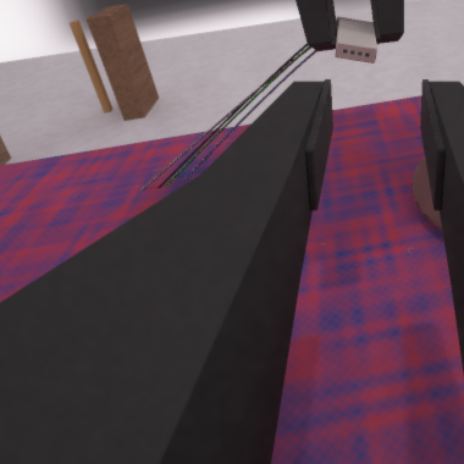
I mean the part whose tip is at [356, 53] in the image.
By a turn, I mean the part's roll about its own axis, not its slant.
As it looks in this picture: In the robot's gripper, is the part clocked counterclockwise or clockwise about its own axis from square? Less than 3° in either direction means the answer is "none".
clockwise
